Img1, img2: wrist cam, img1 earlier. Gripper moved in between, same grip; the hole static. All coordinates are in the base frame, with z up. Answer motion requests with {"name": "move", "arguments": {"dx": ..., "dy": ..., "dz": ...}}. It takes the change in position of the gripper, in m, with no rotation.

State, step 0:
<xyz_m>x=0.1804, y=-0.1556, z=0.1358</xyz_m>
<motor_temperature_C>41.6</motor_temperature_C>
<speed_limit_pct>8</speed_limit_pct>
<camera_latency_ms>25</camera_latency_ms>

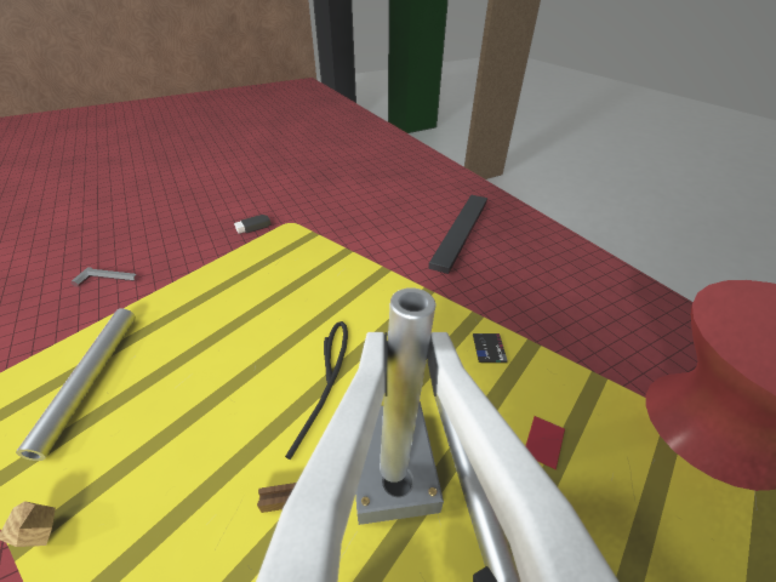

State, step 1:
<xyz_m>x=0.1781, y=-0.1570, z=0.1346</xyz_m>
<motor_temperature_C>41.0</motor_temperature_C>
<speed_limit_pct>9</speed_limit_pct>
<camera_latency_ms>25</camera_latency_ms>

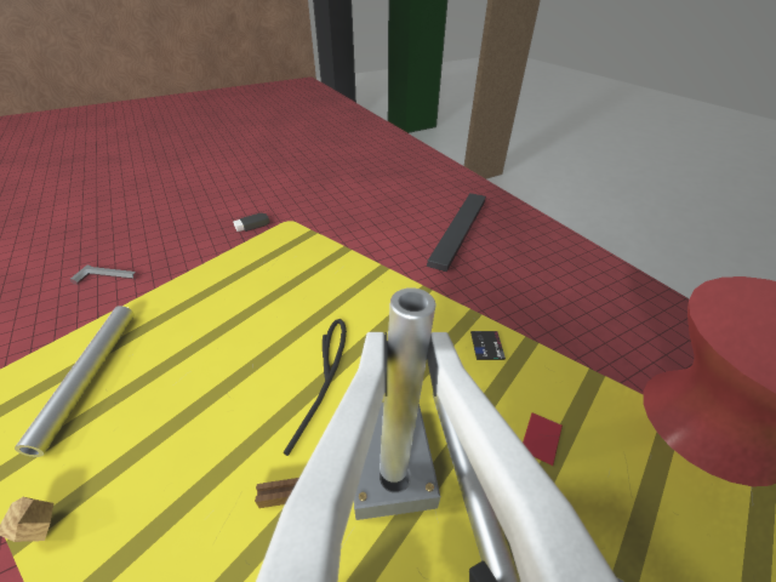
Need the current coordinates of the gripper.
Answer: x=0.1781, y=-0.1570, z=0.1346
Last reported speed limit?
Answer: 9%
